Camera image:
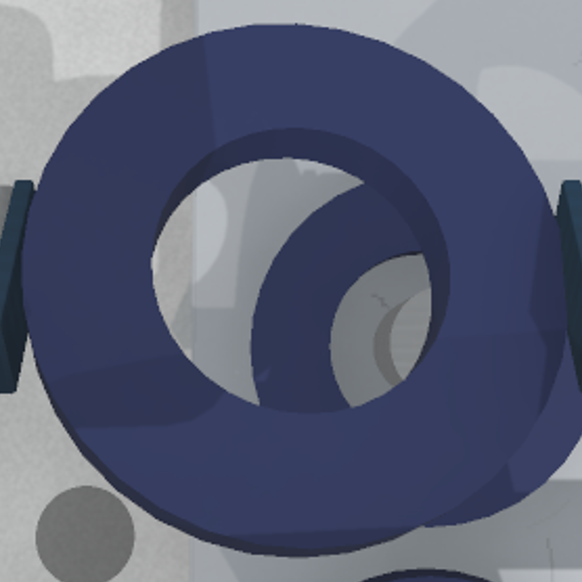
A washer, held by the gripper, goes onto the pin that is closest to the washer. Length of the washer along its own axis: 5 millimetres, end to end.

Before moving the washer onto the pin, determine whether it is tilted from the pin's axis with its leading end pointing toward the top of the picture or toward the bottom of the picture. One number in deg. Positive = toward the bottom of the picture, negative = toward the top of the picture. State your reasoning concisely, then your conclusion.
Leading end at (292, 288)
10 mm back along its center line: (314, 241)
If it were straight, that would be at (291, 279)
The difference has a component of 38.4 px toward the top of the picture
At about 15.05 px/mm, that's 38.4 / 15.05 = 2.6 mm
Its back end leans asin(2.6 / 10) = 15° that way, so its leading end points toward the bottom of the picture
Answer: 15

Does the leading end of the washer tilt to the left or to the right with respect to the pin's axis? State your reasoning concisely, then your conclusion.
Leading end at (292, 288)
10 mm back along its center line: (314, 241)
If it were straight, that would be at (291, 279)
The difference has a component of 22.3 px to the right
At about 15.08 px/mm, that's 22.3 / 15.08 = 1.5 mm
Its back end leans asin(1.5 / 10) = 9° that way, so its leading end points to the left
Answer: Left

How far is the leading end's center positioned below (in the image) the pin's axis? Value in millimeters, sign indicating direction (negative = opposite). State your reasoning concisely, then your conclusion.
Leading end at (292, 288), pin at (448, 343)
Gap along the axis ≈ 25.0 mm
Pushed straight on, it lands at (292, 304)
Its miss has a component of 38.9 px toward the top of the picture
Scale that way ≈ 10.69 px/mm
Offset = 38.9 / 10.69 = 3.6 mm
Answer: -3.6

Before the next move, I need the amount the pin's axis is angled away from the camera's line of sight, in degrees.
7°

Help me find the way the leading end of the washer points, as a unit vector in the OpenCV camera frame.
[-0.15, 0.38, 0.92]

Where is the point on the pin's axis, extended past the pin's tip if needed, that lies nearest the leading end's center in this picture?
(490, 338)
